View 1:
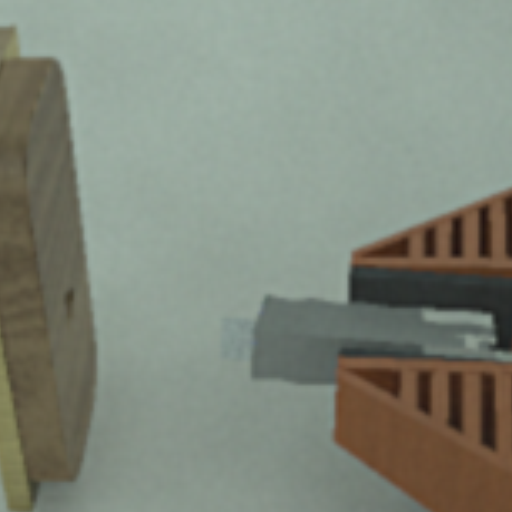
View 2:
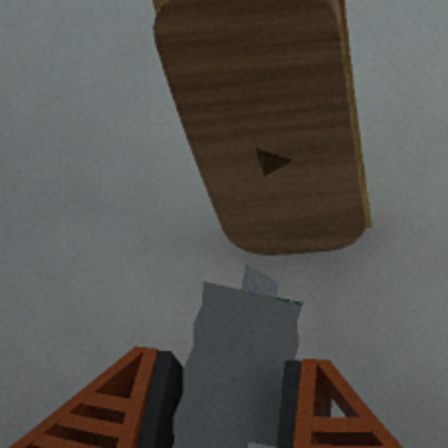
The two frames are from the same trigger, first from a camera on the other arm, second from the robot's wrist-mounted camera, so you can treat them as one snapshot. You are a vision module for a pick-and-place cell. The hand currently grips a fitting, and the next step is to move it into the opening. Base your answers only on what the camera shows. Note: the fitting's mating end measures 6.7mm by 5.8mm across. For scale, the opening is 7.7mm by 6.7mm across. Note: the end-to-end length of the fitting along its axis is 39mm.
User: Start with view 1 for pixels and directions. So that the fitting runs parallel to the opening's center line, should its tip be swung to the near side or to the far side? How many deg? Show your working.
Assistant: If it were straight, the fitting would be seen about 87° from end-on
It's seen about 82° from end-on
Its tail end leans 87 - 82 = 5° to the near side, so its tip points to the far side
So: 5° to the near side
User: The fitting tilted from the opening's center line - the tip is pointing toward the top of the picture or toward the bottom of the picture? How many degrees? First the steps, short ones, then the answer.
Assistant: Tip at x=223, y=333
30 mm back along its center line: x=425, y=350
If it were straight, that would be at x=425, y=337
The difference has a component of 12.4 px toward the bottom of the picture
At about 6.78 px/mm, that's 12.4 / 6.78 = 1.8 mm
Its tail end leans asin(1.8 / 30) = 3° that way, so its tip points toward the top of the picture
So: 3° up
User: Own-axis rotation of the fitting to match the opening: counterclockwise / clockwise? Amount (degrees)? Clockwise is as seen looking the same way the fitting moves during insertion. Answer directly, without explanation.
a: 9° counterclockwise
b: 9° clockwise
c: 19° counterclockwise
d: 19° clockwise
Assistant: c
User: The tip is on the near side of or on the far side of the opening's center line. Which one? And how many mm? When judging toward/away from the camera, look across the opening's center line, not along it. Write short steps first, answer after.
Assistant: View 1: tip at x=223, y=333, opening at x=69, y=304
View 2: tip at x=255, y=277, opening at x=271, y=162
Let g be the gap along the axis, d the offset away from view 1's camera, and s the offset downward in view 1
s ≈ 3.8 mm
In view 1 it looks 23.3 mm out along the axis: 0.98 g + 0.19 d = 23.3
In view 2 it looks -1.3 mm across the axis (right is positive): 0.9 d - 0.43 s = -1.3
Solving: g = 23.7 mm, d = 0.4 mm
So: 0.4 mm to the far side
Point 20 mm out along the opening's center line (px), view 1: x=199, y=307
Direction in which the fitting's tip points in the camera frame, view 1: [-0.98, -0.08, 0.19]
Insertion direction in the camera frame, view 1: [-0.99, -0.02, 0.11]
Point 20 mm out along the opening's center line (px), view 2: x=265, y=247
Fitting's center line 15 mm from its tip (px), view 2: x=242, y=357
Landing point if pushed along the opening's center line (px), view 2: x=263, y=174
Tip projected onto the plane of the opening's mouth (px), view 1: x=69, y=329
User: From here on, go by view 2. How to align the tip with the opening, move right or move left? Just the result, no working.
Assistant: Right
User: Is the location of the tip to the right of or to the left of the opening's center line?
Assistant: Left
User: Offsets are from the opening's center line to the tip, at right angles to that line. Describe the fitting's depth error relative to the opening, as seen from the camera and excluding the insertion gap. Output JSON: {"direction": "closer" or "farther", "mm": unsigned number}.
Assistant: {"direction": "farther", "mm": 3.6}
